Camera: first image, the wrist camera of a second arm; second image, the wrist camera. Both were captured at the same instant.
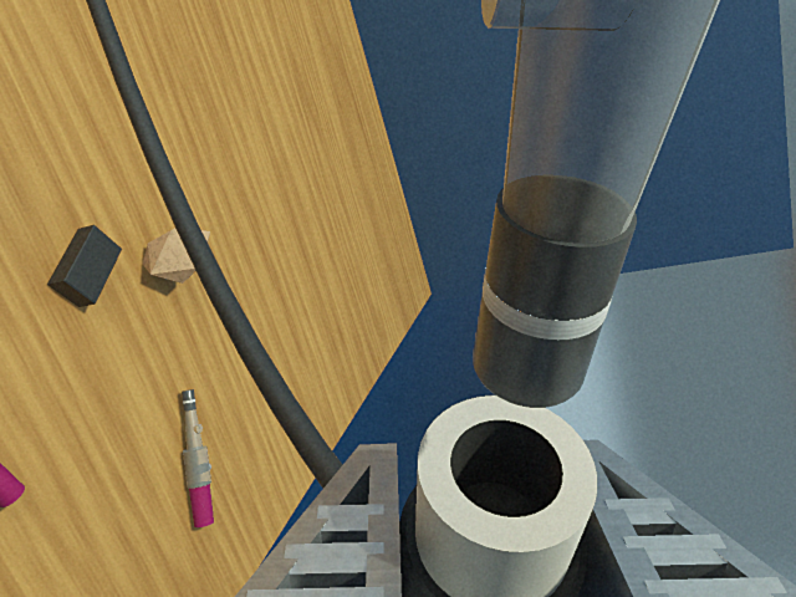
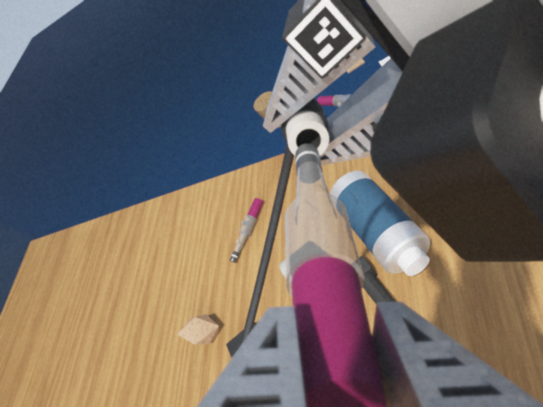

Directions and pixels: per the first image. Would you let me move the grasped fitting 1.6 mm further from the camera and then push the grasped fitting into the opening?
Not yet. That move goes the wrong way. Swing the grasped fitting's rear end 2 degrees nearer to the camera, pivoting on its tip. Shift the grasped fitting 1.6 mm nearer to the camera. Then slide it straight in.

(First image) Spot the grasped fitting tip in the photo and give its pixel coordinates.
(527, 367)

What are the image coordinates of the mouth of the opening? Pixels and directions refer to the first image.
(506, 465)

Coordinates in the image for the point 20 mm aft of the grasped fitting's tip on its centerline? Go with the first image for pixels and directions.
(599, 64)

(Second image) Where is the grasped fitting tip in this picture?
(306, 154)

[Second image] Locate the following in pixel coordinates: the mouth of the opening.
(308, 140)

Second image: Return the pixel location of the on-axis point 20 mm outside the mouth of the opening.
(315, 167)

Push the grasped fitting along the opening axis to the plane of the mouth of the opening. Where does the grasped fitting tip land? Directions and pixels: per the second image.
(304, 142)

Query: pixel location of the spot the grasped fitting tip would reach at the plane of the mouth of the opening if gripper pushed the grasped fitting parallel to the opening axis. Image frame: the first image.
(509, 448)

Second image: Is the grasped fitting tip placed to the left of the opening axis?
Yes

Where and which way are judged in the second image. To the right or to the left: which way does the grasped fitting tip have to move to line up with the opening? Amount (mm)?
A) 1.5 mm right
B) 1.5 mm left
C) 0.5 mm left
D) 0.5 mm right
A

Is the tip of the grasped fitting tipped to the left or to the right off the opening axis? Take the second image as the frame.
Right
